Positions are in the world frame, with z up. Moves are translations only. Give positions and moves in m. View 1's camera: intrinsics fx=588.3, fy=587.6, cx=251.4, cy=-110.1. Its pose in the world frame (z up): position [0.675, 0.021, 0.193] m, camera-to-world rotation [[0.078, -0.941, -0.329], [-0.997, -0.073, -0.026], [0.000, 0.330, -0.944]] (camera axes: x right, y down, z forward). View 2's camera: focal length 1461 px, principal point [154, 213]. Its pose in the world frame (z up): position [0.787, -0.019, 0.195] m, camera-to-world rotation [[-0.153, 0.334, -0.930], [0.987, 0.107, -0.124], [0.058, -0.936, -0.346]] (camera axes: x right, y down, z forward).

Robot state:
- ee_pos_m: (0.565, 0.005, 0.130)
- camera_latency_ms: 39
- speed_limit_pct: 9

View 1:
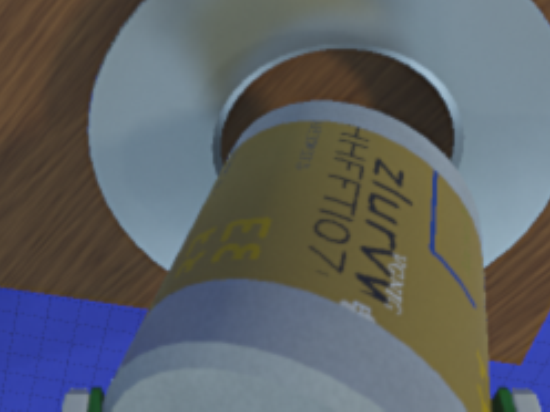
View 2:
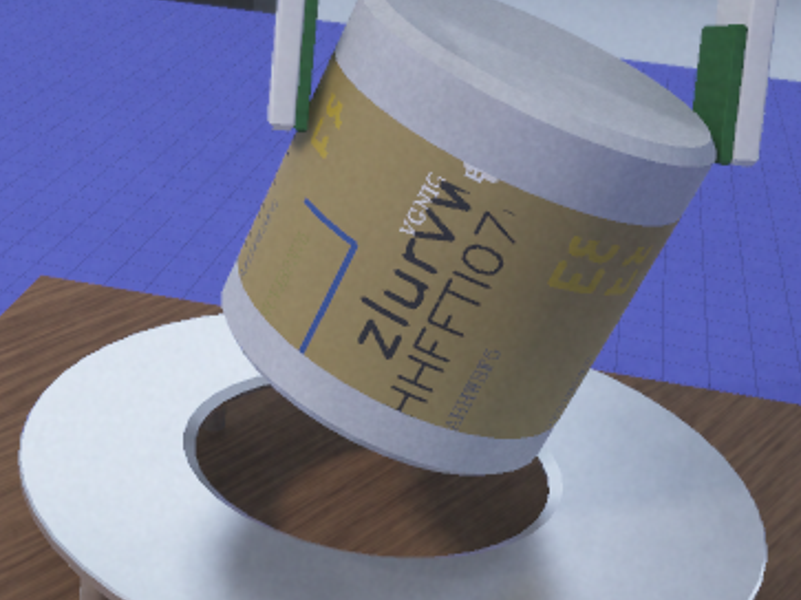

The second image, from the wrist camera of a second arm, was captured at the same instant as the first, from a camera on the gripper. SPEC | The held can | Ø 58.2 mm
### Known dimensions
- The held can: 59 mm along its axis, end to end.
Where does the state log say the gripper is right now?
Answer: (0.565, 0.005, 0.130)
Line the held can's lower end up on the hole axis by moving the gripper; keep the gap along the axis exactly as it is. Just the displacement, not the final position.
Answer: (0.003, 0.000, 0.000)
